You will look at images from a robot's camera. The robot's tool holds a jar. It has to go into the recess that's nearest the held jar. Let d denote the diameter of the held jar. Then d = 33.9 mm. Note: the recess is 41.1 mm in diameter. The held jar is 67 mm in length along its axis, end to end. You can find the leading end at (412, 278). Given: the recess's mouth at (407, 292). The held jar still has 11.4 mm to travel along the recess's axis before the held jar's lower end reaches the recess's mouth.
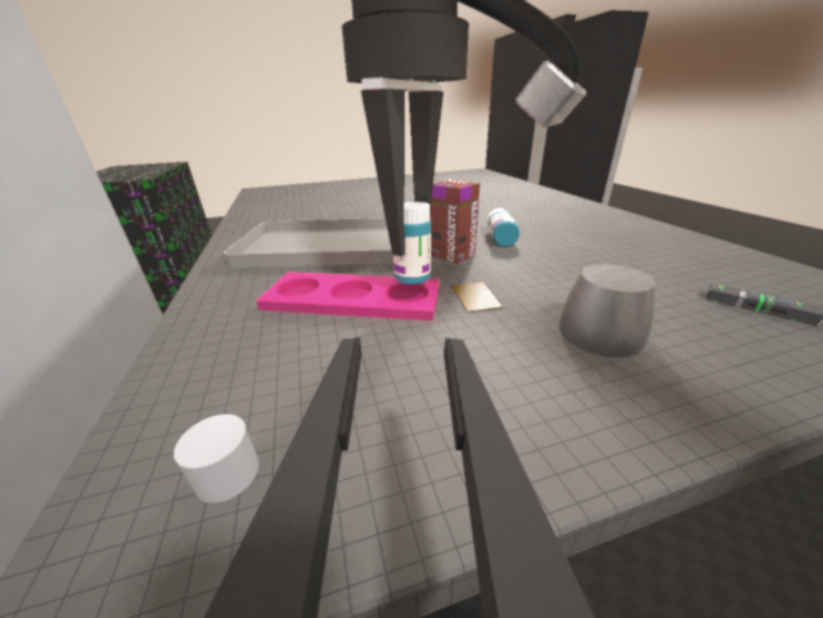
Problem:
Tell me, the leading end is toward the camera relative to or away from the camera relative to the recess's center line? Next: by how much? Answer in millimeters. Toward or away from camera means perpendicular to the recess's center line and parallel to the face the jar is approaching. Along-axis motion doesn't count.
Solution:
Hard to tell from this view: somewhere between 2.0 mm toward and 9.0 mm away. I'd look again from closer, or from another side.

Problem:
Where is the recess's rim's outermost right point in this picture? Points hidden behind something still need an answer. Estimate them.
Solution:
(428, 291)

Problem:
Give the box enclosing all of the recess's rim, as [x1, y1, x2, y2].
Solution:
[385, 282, 429, 302]

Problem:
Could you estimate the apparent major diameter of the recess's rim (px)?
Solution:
43

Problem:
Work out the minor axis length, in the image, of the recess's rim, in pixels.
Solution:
20

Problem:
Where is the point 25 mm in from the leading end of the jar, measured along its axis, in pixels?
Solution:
(411, 252)

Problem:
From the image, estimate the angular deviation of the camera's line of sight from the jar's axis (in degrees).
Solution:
68

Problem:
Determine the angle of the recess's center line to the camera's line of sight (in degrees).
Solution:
62

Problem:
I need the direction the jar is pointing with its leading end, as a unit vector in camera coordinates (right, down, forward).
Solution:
[0.02, 0.89, 0.45]

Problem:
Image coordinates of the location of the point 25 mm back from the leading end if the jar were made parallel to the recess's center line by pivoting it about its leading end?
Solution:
(411, 253)

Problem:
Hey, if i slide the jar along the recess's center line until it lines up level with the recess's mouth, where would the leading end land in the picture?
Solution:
(412, 289)
